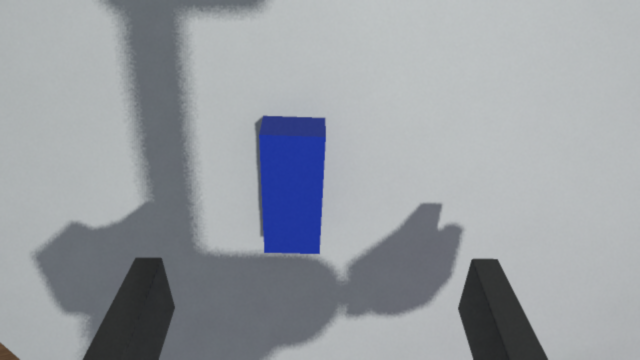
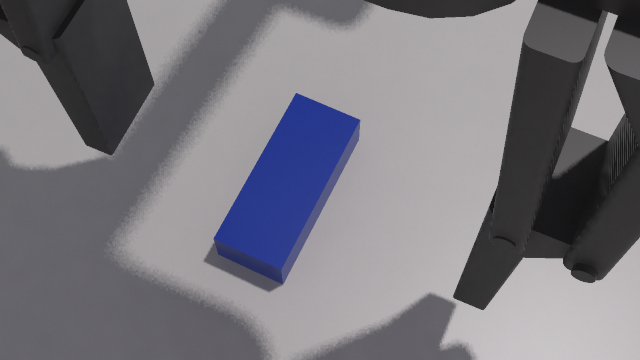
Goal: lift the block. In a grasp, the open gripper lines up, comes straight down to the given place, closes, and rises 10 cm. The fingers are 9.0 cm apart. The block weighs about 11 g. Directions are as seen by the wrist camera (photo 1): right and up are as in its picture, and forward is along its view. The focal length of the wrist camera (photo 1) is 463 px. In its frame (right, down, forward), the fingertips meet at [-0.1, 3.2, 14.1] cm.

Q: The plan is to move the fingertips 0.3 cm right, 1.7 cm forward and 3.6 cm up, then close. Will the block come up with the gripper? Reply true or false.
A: true

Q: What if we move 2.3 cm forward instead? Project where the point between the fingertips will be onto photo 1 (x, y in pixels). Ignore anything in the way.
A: [317, 269]

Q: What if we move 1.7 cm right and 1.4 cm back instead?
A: [379, 296]

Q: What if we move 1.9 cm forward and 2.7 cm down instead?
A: [317, 351]

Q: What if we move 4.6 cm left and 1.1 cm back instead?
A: [154, 293]

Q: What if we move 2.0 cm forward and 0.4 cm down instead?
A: [317, 283]

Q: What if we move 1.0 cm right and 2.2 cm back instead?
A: [354, 304]
